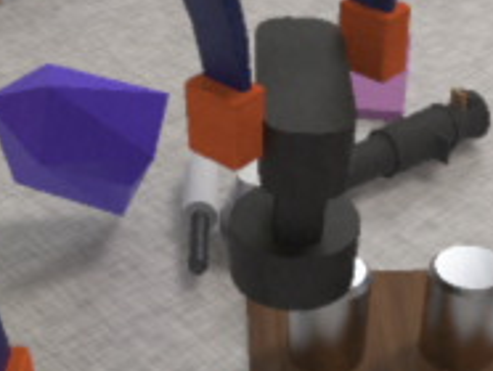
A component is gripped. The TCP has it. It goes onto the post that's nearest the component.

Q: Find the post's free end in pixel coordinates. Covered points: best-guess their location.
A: (329, 269)

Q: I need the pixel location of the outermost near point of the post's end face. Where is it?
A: (329, 291)

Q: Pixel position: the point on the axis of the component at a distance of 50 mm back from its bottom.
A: (301, 105)

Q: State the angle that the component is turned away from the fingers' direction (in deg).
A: 2°

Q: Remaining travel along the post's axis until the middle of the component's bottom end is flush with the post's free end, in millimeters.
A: 3 mm

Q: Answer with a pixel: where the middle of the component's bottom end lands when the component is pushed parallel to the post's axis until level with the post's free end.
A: (292, 280)

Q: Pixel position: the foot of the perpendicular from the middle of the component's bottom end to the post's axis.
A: (330, 260)

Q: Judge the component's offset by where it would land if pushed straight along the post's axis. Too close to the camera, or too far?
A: Too close.

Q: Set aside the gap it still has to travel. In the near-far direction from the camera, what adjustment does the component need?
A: Move it farther from the camera.
